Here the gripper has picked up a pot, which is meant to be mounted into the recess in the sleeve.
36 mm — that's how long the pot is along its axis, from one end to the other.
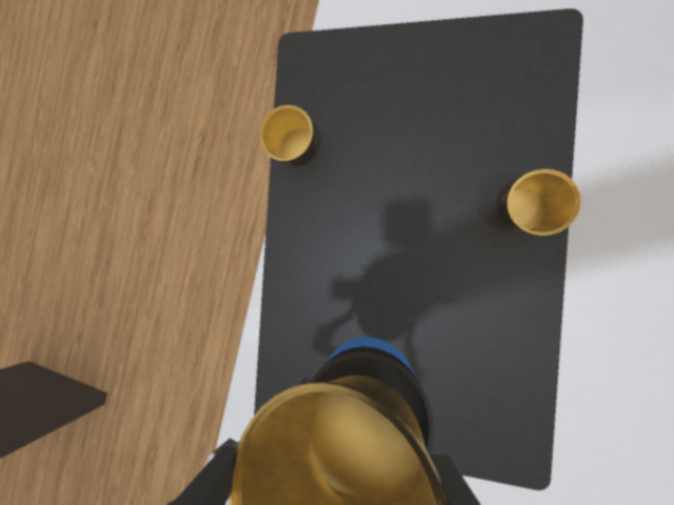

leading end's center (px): (361, 438)
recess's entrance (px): (364, 422)
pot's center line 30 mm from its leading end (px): (334, 492)
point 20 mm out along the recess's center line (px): (362, 450)
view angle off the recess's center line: 22 degrees
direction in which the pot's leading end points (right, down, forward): [0.30, 0.17, 0.94]
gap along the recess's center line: 6.2 mm
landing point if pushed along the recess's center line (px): (362, 430)
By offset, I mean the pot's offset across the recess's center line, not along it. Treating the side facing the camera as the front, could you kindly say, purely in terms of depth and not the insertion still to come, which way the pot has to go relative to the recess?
Toward the front
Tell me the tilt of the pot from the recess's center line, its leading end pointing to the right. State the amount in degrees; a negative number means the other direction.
11
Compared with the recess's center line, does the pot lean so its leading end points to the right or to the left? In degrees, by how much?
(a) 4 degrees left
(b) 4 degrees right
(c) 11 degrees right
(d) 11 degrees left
c
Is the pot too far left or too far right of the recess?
left
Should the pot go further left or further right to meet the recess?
right
